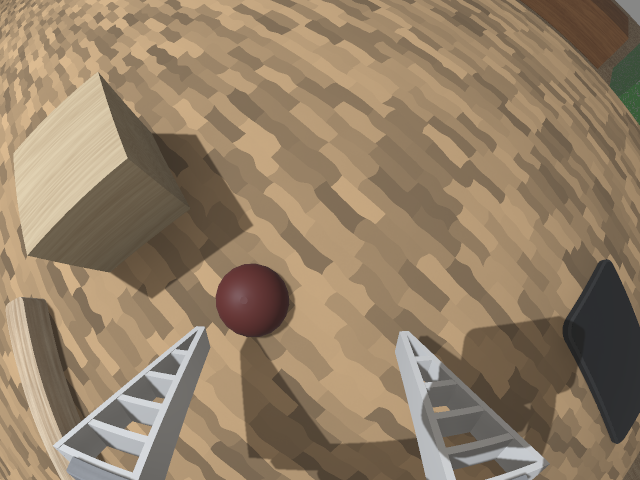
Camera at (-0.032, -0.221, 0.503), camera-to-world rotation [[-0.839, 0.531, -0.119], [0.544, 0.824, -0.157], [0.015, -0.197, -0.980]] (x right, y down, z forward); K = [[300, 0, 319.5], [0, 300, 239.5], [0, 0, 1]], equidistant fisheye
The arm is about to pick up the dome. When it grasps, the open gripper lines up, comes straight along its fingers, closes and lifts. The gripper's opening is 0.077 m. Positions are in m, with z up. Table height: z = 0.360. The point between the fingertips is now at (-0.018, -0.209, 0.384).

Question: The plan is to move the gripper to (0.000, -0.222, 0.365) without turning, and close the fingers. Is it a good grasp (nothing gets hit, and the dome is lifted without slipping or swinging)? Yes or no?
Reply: No

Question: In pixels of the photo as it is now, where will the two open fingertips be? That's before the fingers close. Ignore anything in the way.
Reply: (179, 326) and (338, 335)

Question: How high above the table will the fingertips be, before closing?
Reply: 0.005 m

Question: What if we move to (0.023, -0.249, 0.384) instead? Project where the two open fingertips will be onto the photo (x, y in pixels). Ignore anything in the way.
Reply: (104, 301) and (258, 315)

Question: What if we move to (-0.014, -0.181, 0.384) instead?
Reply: (237, 399) and (423, 398)
